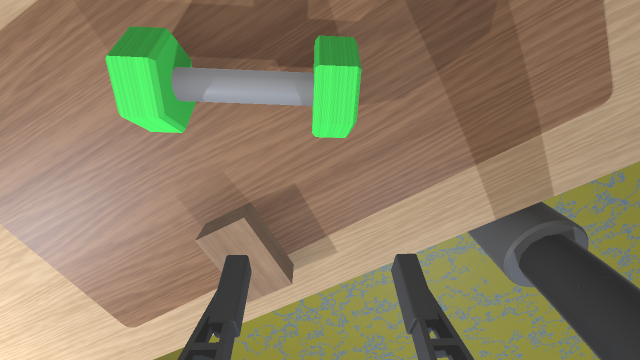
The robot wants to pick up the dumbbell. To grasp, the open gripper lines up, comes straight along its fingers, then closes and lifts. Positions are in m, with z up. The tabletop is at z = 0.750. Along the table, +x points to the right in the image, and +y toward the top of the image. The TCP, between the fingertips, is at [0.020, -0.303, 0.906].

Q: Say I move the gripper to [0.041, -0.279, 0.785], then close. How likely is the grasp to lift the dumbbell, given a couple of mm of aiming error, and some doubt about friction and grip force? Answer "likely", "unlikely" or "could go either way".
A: unlikely

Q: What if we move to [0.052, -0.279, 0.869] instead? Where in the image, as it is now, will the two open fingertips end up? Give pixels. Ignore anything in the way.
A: [319, 179] and [437, 179]

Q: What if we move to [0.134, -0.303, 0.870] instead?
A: [462, 216] and [570, 216]
